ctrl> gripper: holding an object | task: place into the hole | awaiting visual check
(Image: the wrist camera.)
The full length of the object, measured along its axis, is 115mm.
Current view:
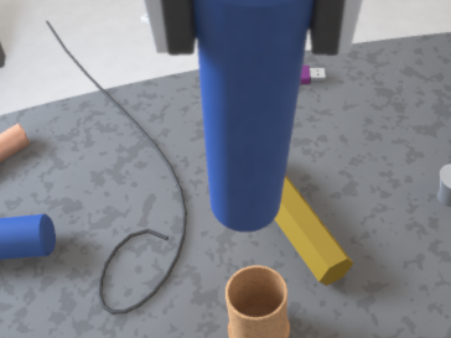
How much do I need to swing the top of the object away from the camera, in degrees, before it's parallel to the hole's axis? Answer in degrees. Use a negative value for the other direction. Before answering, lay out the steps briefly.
If it were straight, the object would be seen about 38° from end-on
It's seen about 27° from end-on
Its top leans 38 - 27 = 11° closer to the camera, so its tip points farther from the camera
Answer: 11
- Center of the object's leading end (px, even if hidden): [245, 202]
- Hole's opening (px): [256, 291]
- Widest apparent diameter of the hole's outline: 57 px
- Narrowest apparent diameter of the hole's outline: 50 px
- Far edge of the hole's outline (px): [254, 267]
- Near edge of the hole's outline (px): [258, 317]
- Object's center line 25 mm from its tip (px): [246, 169]
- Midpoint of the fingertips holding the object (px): [253, 29]
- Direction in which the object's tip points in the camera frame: [-0.03, 0.41, 0.91]
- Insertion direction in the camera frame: [0.04, 0.58, 0.82]
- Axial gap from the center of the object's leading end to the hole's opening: 71.8 mm
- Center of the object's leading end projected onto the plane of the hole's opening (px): [252, 290]
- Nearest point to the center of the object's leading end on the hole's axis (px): [250, 203]
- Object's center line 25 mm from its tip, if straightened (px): [241, 159]
